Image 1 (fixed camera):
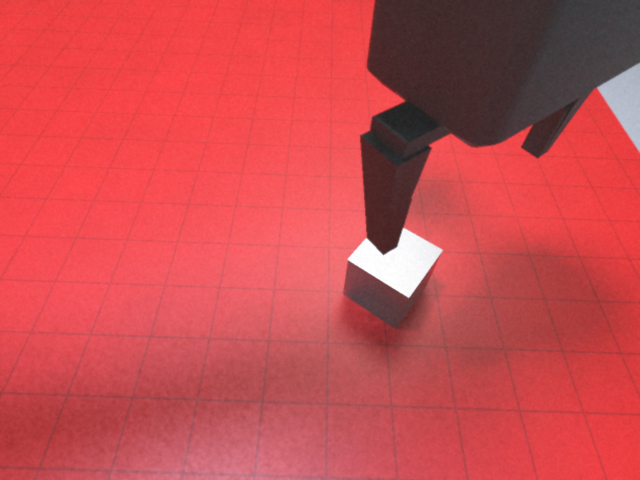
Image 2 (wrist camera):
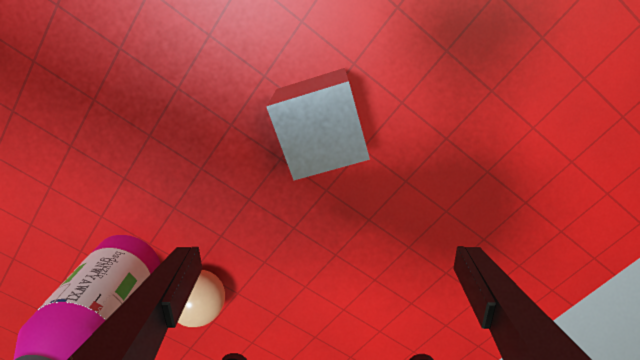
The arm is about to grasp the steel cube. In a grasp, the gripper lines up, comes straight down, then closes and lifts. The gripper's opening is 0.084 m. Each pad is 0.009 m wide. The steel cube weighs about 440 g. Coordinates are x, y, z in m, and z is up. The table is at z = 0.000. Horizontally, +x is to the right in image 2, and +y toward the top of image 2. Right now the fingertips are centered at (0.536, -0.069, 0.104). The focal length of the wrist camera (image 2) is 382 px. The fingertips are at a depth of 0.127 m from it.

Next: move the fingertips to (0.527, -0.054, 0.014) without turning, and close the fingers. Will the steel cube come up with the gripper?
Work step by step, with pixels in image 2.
Open fingertips: (231, 131) and (389, 130)
Their height above the table: 0.014 m
Way in: clear.
The fingers overlap it by 0.024 m from their tips.
Width at the pads: 0.040 m
Once gripped, the pads press on it about 10° from head-on.
Weight: about 440 g
Center of mass: (320, 121), 0.007 m horizontally from the middle of where it's gripped
The pads can hold that.
Answer: Yes

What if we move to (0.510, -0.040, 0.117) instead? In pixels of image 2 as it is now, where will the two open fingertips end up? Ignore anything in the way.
(79, 196) and (387, 195)

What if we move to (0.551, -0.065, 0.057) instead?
(264, 185) and (455, 185)

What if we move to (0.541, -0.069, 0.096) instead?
(221, 242) and (459, 241)
